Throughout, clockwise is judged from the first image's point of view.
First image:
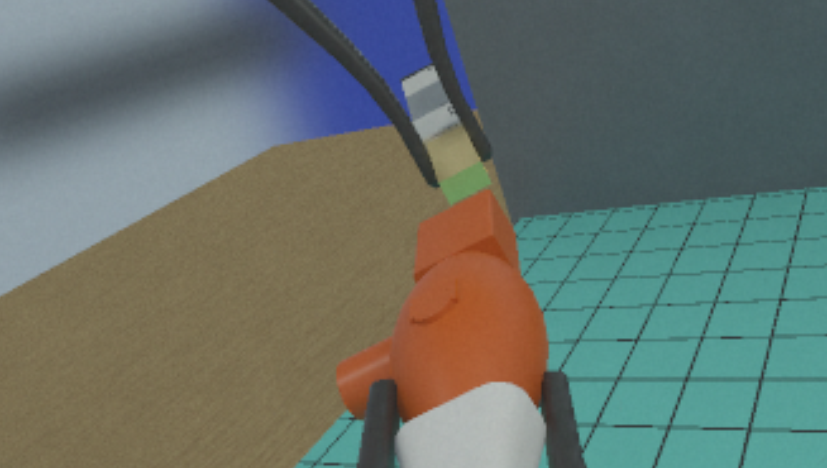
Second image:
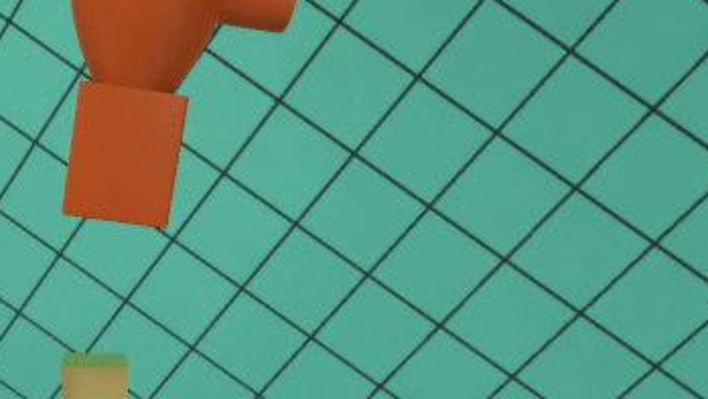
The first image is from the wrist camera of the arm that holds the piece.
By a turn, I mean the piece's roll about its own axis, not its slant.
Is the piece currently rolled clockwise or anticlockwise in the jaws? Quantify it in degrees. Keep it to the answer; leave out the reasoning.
Anticlockwise, 26.4°
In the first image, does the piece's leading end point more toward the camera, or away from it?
Away
